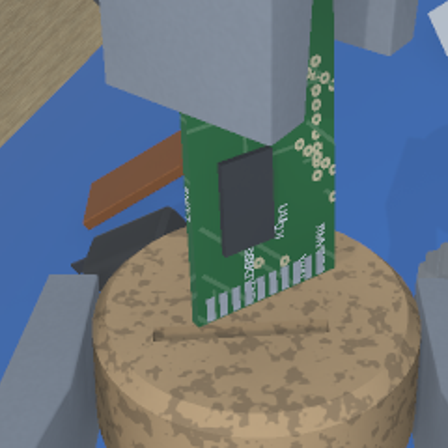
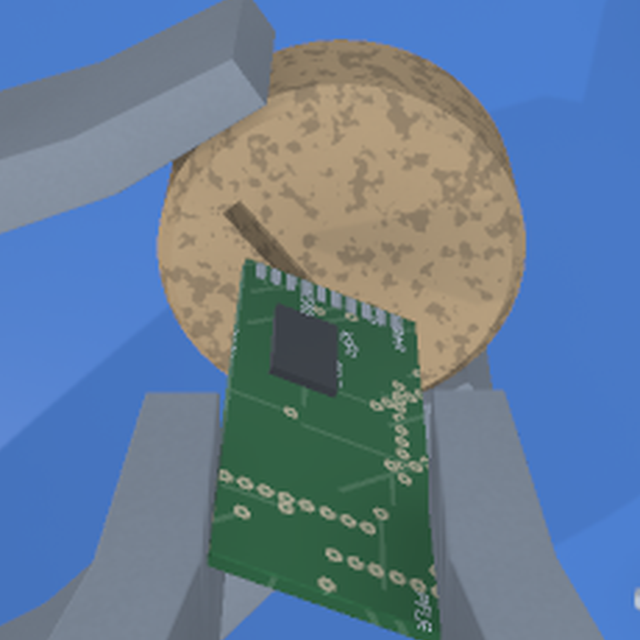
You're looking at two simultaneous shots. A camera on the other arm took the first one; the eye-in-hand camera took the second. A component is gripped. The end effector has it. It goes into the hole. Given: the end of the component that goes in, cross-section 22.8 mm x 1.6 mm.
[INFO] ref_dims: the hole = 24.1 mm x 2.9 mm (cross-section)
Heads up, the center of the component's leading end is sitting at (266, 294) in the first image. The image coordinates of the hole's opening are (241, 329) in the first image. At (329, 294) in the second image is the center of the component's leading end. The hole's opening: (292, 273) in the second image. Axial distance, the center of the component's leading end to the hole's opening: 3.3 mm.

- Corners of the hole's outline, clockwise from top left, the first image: (153, 327), (326, 318), (330, 332), (153, 341)
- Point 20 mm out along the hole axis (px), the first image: (241, 204)
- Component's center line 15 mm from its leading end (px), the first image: (263, 200)
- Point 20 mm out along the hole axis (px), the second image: (287, 366)
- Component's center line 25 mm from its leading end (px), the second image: (327, 410)
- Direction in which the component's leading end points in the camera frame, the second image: [-0.02, -0.29, 0.96]
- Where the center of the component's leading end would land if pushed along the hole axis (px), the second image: (329, 280)
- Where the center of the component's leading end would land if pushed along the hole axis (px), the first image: (266, 314)

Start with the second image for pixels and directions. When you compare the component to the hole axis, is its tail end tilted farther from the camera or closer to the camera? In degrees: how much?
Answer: 2° closer

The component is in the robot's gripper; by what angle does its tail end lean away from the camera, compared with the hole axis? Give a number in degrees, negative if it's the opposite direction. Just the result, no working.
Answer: -2

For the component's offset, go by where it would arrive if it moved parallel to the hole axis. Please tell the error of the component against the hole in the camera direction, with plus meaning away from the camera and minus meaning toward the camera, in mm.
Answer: +0.9 mm

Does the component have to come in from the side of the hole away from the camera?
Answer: Yes

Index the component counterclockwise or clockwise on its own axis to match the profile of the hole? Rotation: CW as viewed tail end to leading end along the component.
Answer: Clockwise

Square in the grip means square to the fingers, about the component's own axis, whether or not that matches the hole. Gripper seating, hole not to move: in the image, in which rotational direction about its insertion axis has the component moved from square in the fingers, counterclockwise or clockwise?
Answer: Clockwise

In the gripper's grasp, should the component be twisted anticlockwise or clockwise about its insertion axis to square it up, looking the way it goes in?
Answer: Anticlockwise

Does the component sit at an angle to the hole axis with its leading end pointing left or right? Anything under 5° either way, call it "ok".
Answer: ok

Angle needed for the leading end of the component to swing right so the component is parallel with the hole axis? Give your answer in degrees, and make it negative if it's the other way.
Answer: 0
